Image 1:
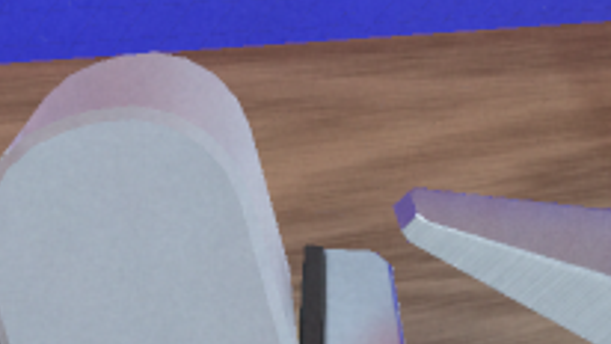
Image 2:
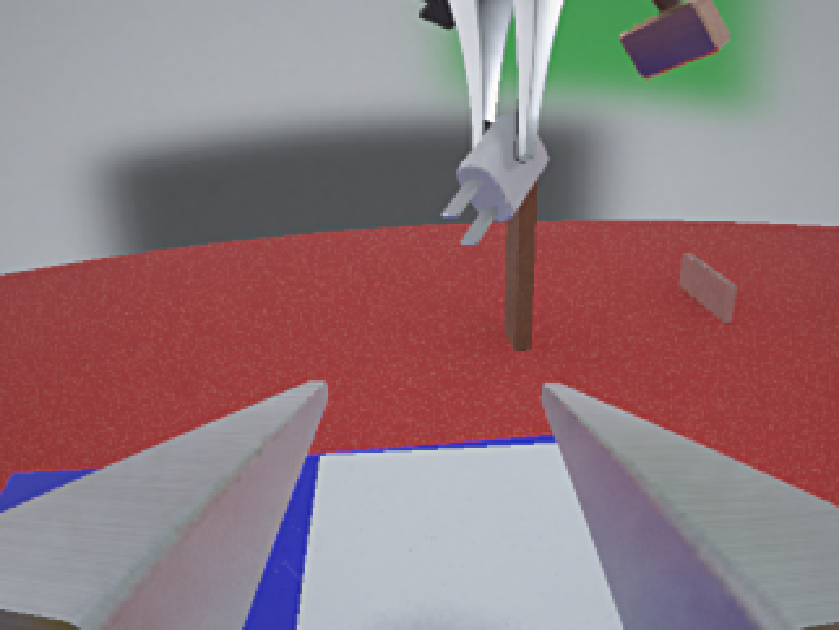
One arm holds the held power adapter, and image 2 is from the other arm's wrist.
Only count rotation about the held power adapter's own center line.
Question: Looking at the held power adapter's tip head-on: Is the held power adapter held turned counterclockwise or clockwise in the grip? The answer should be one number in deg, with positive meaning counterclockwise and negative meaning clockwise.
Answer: -18.7
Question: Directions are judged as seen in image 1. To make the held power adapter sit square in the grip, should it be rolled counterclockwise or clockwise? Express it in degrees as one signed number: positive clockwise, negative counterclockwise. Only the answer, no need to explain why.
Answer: 18.7
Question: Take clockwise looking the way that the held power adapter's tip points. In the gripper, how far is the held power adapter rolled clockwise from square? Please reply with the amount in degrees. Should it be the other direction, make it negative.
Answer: -18.7
